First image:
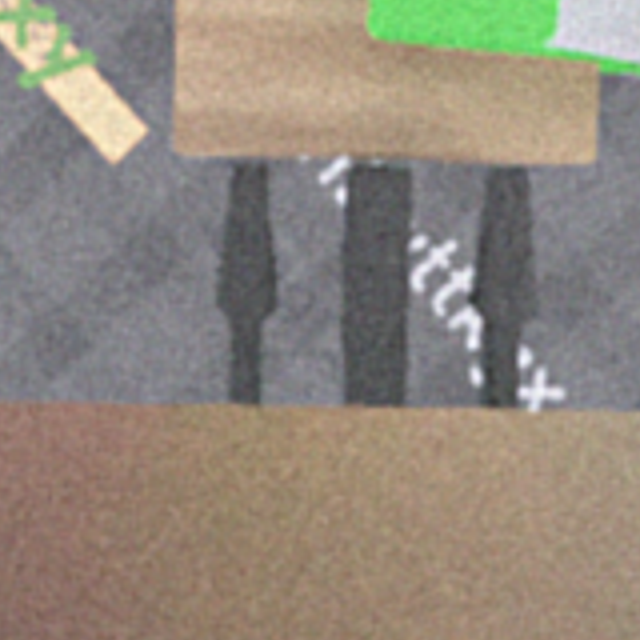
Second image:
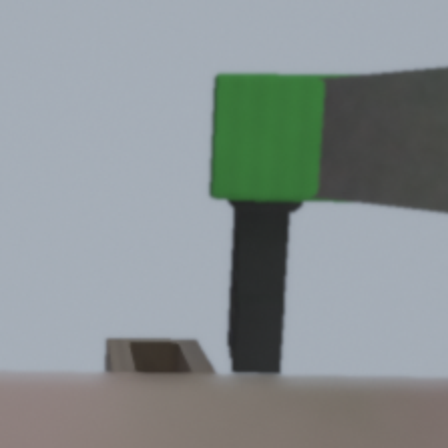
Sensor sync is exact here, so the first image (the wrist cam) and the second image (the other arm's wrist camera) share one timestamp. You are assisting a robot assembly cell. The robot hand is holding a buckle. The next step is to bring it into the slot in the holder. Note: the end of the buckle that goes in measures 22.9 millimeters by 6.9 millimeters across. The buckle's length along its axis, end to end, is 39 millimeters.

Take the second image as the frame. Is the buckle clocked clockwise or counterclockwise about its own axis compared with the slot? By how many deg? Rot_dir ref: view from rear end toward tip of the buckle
Clockwise, 7°
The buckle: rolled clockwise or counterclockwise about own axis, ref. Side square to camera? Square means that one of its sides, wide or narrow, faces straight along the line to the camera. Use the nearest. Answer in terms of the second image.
Counterclockwise
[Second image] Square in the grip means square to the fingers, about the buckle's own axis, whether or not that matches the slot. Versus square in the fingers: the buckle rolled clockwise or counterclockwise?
Counterclockwise
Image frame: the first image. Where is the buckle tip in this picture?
x=378, y=163
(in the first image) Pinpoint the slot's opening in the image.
x=388, y=157
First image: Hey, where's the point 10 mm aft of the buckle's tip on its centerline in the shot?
x=374, y=303
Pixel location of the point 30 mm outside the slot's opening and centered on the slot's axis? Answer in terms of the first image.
x=377, y=533
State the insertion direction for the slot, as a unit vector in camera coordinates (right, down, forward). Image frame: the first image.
[0.02, -0.99, -0.13]
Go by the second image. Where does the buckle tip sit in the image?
x=251, y=358
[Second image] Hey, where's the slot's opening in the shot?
x=158, y=358
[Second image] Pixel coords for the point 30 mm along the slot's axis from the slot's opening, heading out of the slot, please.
x=165, y=153
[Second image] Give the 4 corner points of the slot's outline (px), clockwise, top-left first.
x=128, y=341, x=177, y=342, x=194, y=377, x=136, y=376
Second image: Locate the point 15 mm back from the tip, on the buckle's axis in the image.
x=257, y=258
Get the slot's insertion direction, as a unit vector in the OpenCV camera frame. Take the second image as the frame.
[-0.02, 0.98, 0.21]
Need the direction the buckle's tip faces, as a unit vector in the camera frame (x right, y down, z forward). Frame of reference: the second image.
[-0.02, 0.98, 0.21]
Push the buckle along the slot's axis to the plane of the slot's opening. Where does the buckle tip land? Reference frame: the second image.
x=251, y=359
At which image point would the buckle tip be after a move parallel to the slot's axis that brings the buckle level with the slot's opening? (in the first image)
x=378, y=161
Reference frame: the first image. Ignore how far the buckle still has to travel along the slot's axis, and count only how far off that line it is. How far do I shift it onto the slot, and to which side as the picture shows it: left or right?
0.8 mm to the right
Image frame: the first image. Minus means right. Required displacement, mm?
-0.8 mm
